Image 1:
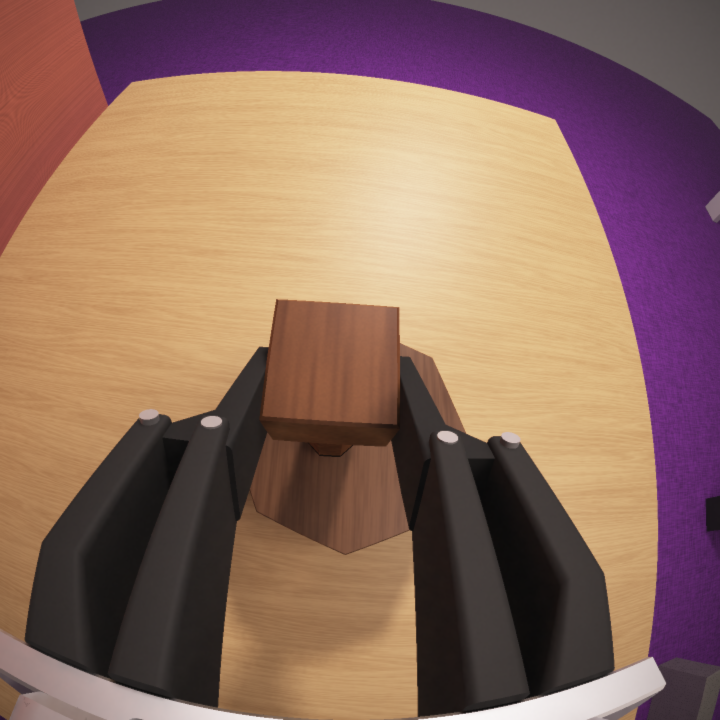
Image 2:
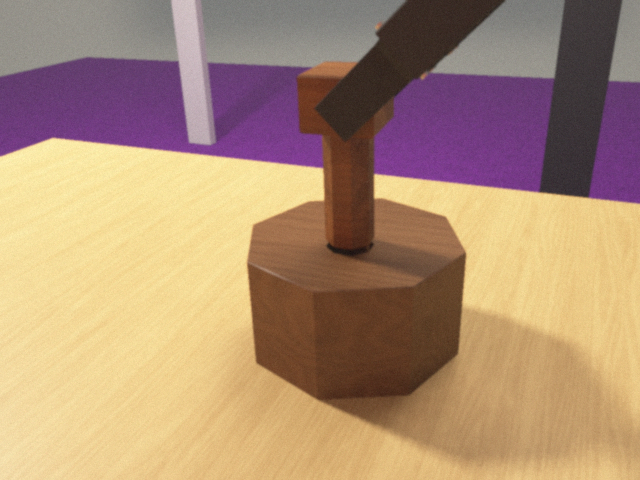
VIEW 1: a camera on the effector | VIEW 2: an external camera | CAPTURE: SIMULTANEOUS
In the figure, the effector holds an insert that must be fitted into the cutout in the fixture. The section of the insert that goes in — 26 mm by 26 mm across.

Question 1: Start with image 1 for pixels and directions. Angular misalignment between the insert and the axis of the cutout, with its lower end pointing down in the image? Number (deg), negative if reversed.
0

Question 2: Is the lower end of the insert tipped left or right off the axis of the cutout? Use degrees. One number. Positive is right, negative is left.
1
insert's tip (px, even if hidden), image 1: (331, 431)
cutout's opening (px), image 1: (331, 432)
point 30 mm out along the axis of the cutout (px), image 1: (332, 418)
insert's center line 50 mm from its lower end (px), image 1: (332, 404)
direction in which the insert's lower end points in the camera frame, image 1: [-0.08, 0.39, 0.92]
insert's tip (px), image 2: (350, 239)
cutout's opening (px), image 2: (350, 244)
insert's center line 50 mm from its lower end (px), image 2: (348, 156)
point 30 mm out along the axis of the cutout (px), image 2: (349, 196)
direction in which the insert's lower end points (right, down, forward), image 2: [0.04, 0.90, 0.44]
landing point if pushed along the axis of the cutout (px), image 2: (350, 244)
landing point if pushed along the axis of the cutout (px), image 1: (331, 432)
